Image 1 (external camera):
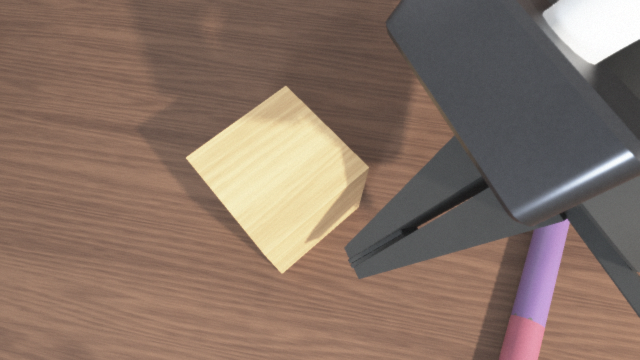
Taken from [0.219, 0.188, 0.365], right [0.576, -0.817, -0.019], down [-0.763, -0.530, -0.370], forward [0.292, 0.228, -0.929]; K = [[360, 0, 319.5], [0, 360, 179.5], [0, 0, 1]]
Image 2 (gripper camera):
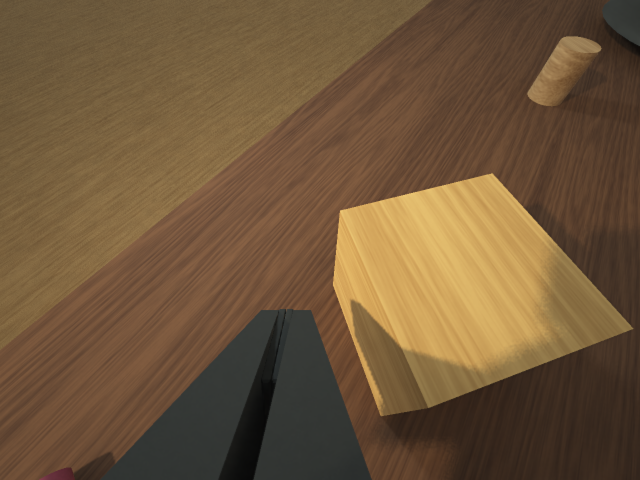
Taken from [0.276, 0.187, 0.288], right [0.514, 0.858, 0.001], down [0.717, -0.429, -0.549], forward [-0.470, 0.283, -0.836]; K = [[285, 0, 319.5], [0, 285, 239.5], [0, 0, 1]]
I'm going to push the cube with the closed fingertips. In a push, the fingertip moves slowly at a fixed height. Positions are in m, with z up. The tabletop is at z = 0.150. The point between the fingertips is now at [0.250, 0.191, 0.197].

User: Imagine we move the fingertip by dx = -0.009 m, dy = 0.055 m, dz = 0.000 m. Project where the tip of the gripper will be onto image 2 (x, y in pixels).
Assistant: [404, 236]

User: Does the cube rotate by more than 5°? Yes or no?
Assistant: Yes
